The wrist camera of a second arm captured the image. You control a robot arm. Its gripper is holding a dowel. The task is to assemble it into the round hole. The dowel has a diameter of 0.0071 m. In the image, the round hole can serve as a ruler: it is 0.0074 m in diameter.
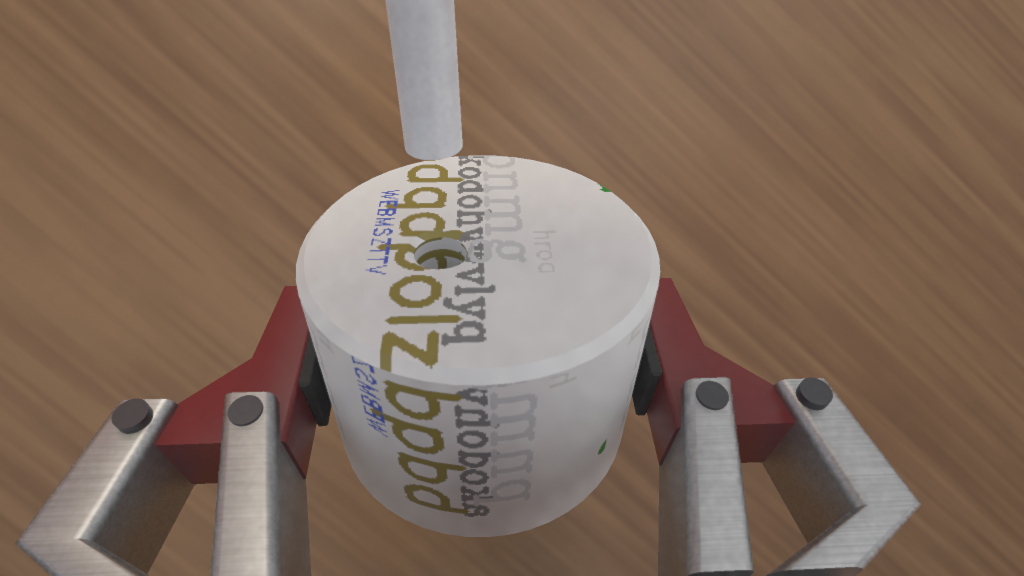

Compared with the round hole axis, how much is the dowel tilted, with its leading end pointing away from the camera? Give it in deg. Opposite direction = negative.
0
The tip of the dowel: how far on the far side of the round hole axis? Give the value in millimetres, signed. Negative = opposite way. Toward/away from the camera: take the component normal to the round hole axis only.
1.3
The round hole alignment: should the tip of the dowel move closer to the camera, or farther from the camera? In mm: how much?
closer, 1.3 mm
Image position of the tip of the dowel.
(433, 145)
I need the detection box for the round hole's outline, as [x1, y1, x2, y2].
[413, 232, 466, 265]
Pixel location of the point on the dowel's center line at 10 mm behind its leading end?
(426, 65)
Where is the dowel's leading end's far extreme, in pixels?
(432, 132)
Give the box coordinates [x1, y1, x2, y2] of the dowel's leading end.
[405, 132, 462, 160]
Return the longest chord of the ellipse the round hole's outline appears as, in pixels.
53 px
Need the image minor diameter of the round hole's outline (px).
32 px
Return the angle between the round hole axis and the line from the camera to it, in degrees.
53°
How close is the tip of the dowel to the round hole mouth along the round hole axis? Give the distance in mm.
14.9 mm
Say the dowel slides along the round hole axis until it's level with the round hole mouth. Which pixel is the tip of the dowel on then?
(441, 242)
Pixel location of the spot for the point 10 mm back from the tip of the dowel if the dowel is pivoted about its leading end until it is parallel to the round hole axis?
(427, 64)
